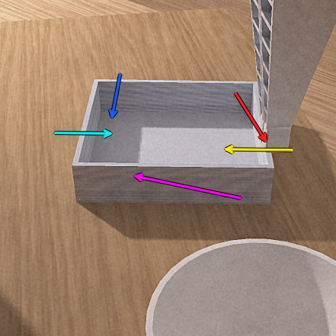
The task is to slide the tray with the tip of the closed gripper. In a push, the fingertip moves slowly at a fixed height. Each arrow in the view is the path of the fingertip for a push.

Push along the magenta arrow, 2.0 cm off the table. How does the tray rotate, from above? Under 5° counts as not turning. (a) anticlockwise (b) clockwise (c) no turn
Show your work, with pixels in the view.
The push goes from (240, 198) to (135, 176).
In the view, it goes mostly left.
The center of mass is at (174, 142). Projected to the push's height, it's at (174, 133).
The push's line passes below the center of mass.
Pushing left, below the center of mass, turns it clockwise.
Answer: b
